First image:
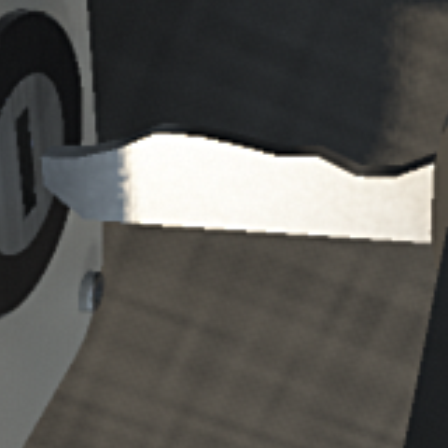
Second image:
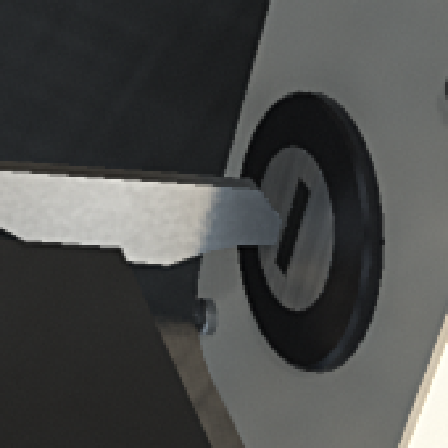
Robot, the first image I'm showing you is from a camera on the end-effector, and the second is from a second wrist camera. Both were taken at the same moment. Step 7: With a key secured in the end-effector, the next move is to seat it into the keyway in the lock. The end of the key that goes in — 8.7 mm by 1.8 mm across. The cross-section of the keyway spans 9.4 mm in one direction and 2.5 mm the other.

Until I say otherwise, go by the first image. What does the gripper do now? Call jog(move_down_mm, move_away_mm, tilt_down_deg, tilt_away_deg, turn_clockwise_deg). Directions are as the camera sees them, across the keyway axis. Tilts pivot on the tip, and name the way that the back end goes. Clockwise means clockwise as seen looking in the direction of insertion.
jog(-0.1, 0.1, 0, 0, 0)
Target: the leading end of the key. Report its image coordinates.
(46, 165)
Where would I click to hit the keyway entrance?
(25, 163)
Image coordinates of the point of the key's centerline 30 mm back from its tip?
(416, 191)
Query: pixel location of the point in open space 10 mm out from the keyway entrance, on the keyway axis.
(150, 171)
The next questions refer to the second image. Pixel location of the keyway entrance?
(292, 227)
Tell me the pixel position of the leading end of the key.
(274, 226)
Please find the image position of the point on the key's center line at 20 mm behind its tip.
(60, 211)
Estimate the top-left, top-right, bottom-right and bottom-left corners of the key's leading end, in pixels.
(274, 209), (282, 220), (275, 244), (267, 232)
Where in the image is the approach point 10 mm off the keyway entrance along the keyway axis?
(186, 220)
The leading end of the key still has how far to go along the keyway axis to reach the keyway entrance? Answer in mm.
1.7 mm
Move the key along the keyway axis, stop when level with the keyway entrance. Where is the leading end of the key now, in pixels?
(293, 228)
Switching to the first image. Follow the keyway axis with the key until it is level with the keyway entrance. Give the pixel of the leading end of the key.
(25, 163)
